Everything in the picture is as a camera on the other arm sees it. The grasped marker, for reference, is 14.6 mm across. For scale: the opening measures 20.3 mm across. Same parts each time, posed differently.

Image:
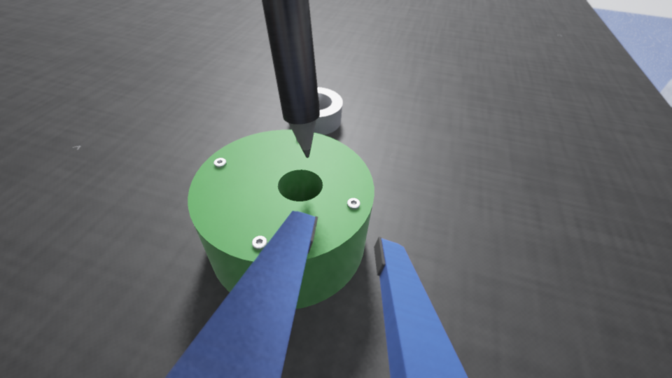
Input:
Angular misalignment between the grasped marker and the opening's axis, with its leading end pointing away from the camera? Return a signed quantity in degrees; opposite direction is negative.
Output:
-7
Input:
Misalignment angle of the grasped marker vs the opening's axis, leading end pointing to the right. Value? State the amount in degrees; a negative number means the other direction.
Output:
5
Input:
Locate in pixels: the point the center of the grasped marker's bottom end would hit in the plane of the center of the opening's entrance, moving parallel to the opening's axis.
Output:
(308, 179)
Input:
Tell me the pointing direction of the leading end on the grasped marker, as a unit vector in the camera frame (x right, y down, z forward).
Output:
[0.06, 0.77, 0.64]

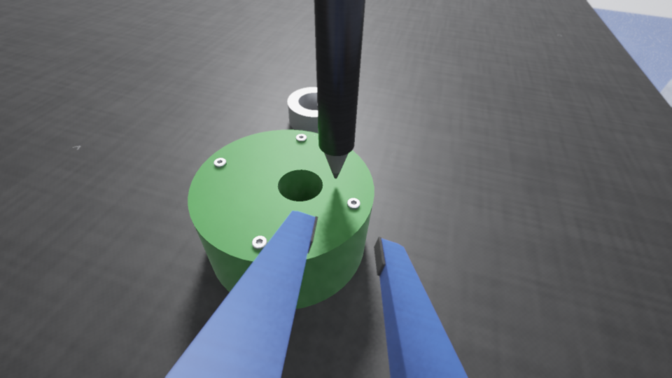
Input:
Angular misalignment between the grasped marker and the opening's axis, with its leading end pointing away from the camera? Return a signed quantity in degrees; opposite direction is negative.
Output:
2
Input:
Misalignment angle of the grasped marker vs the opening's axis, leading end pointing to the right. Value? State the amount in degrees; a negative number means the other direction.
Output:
2
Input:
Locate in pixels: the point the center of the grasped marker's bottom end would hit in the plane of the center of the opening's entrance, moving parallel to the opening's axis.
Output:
(335, 183)
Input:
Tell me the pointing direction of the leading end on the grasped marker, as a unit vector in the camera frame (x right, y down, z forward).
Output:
[-0.02, 0.67, 0.74]

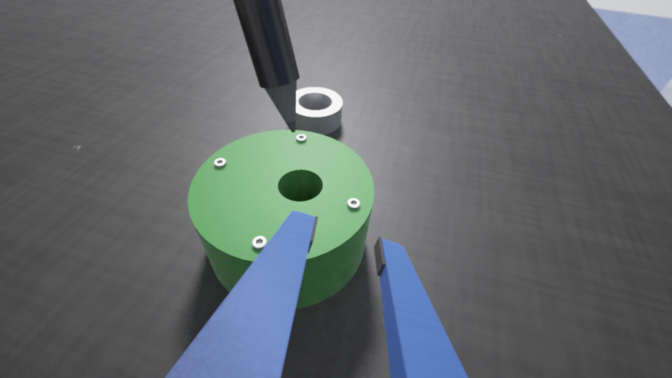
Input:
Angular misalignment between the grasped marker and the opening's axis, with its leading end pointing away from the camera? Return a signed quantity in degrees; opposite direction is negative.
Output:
-14
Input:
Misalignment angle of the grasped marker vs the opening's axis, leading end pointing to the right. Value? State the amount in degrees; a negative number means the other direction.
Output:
11
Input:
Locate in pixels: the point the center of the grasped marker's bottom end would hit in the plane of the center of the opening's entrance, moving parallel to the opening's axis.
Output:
(296, 183)
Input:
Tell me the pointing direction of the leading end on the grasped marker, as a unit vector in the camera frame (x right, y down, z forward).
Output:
[0.18, 0.82, 0.54]

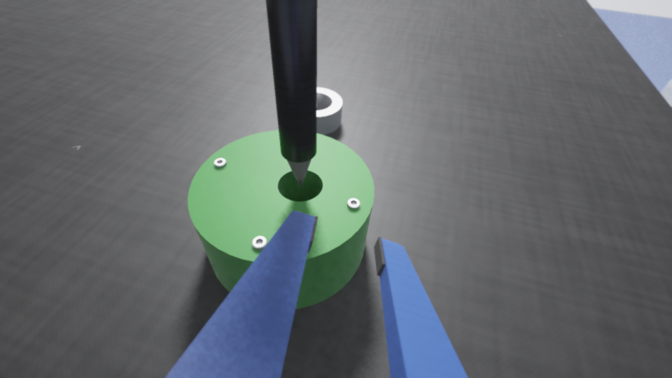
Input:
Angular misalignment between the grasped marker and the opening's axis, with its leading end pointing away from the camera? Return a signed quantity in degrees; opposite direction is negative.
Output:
0
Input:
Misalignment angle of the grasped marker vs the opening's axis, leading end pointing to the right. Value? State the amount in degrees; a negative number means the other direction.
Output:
0
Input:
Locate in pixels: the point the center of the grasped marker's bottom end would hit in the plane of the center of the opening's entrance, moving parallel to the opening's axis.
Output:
(300, 184)
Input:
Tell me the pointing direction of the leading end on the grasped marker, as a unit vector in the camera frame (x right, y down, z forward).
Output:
[-0.05, 0.69, 0.72]

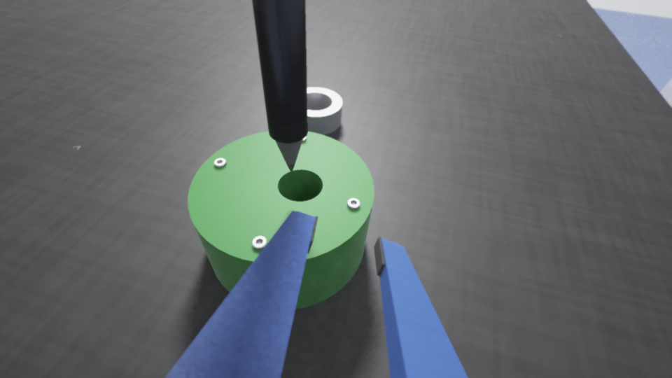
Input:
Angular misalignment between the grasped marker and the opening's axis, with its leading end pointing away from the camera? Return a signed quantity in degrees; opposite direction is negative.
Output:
0
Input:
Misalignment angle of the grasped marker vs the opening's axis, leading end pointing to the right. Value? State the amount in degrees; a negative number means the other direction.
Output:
0
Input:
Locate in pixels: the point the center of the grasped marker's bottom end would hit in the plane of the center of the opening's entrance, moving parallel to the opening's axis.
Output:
(292, 189)
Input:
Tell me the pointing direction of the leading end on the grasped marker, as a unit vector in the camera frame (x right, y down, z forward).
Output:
[-0.05, 0.69, 0.72]

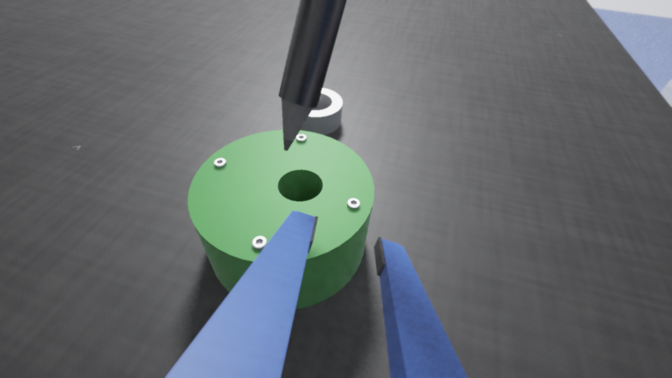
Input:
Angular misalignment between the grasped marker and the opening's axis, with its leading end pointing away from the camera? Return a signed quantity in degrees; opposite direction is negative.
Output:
-20
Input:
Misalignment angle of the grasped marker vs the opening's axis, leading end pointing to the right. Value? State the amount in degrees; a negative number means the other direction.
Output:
-17
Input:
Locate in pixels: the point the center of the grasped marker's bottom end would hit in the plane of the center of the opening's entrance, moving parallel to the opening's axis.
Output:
(289, 191)
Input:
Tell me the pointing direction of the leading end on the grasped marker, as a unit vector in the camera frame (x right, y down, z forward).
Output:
[-0.29, 0.87, 0.39]
